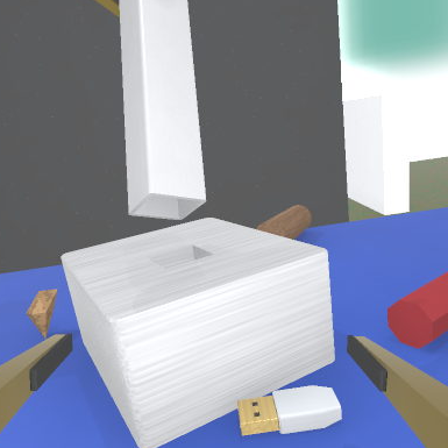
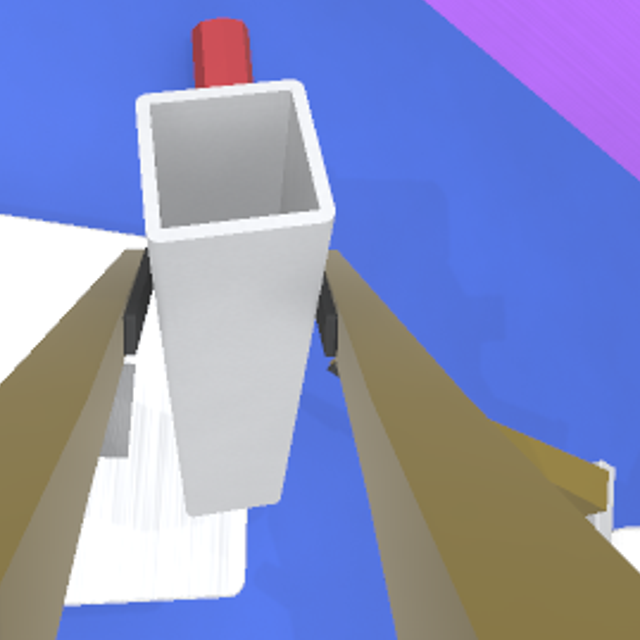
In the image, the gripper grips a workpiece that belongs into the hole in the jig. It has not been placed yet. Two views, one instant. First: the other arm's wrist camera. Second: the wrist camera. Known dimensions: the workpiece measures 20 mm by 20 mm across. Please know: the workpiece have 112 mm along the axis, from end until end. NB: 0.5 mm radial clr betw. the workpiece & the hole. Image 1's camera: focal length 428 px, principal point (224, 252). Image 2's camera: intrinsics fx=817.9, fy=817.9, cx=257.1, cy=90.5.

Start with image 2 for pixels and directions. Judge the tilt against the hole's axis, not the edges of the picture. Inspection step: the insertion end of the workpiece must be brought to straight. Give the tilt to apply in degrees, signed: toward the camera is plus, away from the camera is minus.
27°
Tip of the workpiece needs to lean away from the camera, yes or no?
No
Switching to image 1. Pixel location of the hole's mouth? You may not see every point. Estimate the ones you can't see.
(179, 255)
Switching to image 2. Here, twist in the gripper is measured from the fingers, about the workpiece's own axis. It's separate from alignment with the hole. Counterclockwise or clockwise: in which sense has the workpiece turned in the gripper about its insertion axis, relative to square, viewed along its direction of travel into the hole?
Counterclockwise
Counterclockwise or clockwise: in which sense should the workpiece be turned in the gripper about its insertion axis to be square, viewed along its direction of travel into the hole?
Clockwise
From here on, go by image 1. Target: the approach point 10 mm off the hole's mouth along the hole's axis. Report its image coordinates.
(175, 232)
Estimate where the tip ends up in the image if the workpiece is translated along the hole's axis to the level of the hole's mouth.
(179, 277)
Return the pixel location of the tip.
(166, 207)
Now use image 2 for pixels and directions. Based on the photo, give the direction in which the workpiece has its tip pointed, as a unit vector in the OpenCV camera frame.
[-0.03, 0.65, 0.76]
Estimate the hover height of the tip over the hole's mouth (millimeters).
24.8 mm
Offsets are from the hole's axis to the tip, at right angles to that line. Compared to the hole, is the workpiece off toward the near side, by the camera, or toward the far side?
Toward the far side, 23.0 mm.
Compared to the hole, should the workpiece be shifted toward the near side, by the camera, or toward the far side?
Toward the near side, 23.0 mm.
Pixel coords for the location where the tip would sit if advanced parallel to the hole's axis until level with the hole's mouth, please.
(180, 459)
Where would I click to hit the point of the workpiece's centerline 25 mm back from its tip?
(228, 421)
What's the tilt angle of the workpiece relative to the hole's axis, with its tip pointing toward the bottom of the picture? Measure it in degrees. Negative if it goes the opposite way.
18
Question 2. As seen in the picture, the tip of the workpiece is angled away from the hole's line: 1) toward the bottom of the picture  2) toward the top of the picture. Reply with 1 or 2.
1
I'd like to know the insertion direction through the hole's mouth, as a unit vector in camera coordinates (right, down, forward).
[-0.49, 0.35, 0.80]
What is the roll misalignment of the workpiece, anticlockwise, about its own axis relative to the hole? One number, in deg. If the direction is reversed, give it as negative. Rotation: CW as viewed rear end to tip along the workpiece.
6
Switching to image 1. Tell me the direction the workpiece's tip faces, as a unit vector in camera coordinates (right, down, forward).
[0.10, 0.96, -0.25]
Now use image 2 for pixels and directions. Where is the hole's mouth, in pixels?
(89, 407)
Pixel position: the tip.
(228, 460)
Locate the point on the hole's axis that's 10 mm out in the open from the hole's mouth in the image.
(104, 405)
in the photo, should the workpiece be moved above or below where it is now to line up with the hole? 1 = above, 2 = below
1
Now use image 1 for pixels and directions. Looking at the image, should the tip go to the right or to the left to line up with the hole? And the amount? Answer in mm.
Right, 1.5 mm
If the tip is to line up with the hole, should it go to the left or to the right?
Right
